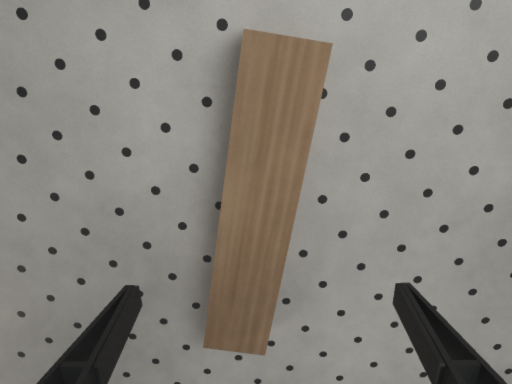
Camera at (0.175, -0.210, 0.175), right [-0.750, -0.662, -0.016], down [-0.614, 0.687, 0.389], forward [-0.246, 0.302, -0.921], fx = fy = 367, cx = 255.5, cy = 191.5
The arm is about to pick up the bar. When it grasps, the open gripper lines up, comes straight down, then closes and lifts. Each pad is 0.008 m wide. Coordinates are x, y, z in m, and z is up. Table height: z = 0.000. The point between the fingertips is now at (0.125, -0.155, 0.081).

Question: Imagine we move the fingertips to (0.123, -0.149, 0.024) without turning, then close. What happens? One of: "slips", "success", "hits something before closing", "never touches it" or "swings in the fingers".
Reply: never touches it

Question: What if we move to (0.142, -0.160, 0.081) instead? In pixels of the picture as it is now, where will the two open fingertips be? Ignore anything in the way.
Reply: (103, 253) and (368, 250)

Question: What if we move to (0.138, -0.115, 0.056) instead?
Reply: (76, 295) and (272, 294)
